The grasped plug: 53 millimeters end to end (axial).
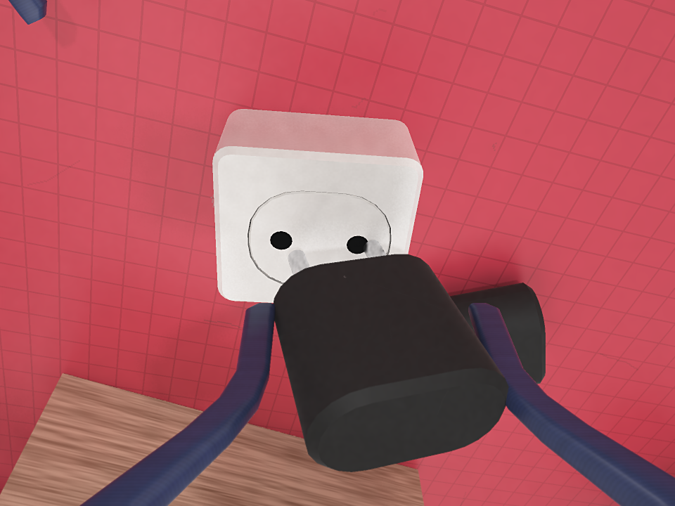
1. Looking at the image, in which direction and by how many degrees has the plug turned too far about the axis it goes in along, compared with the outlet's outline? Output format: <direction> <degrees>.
counterclockwise 4

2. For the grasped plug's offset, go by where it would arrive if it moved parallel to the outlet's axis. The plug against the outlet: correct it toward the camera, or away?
toward the camera

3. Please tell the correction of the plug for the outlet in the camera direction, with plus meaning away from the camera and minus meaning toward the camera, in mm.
-1 mm

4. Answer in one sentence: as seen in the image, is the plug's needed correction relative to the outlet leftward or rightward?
Its needed correction is leftward.

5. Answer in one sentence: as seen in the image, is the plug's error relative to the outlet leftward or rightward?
Its error is rightward.

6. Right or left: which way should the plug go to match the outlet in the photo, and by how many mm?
Left, 4 mm

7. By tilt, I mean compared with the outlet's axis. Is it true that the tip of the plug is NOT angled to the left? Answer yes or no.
no
